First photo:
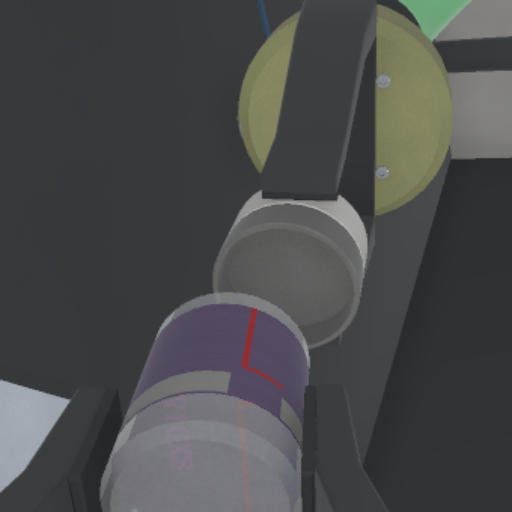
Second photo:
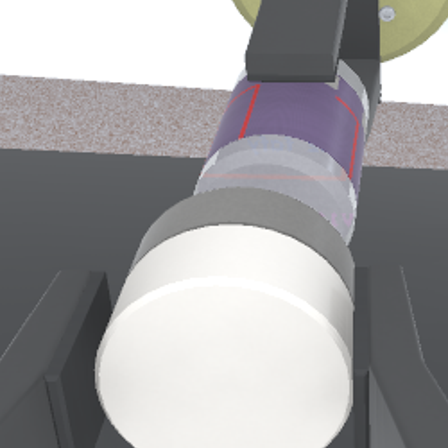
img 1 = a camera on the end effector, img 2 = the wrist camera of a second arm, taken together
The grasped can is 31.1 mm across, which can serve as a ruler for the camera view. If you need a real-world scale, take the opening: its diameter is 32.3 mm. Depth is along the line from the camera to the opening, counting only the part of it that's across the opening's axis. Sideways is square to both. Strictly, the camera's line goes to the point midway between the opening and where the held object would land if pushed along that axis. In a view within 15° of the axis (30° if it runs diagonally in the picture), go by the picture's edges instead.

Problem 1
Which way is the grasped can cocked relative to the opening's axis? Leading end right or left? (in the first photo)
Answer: Left
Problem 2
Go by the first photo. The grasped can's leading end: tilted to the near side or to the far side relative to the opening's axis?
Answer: Far side
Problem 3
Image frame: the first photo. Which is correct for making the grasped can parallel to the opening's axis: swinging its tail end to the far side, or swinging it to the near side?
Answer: Far side
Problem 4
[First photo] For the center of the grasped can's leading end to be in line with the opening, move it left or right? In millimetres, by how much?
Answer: Right, 6.1 mm
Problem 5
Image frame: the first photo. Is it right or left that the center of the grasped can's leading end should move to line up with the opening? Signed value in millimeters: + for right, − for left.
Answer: 6.1
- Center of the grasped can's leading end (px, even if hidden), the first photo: (233, 355)
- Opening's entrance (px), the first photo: (285, 290)
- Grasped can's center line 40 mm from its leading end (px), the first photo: (205, 489)
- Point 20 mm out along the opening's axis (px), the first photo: (270, 339)
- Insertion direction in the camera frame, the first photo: [0.06, -0.52, 0.85]
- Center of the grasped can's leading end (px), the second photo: (271, 222)
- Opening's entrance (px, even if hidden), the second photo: (246, 282)
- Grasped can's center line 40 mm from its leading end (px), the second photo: (299, 112)
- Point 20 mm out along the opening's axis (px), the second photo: (259, 216)
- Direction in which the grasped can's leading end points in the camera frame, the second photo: [-0.04, 0.54, -0.84]
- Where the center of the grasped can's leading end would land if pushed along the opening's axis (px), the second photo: (255, 313)
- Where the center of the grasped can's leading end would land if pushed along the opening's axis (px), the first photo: (259, 285)
